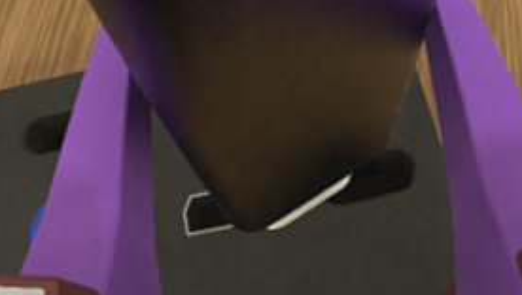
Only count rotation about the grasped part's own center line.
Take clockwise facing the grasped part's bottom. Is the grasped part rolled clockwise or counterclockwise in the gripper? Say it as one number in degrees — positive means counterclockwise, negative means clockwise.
-29
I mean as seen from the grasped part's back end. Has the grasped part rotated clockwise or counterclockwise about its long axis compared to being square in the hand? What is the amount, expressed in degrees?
29° counterclockwise
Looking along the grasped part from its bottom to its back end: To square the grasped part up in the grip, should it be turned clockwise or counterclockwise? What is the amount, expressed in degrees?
29° counterclockwise
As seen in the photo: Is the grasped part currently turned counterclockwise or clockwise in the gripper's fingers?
Counterclockwise
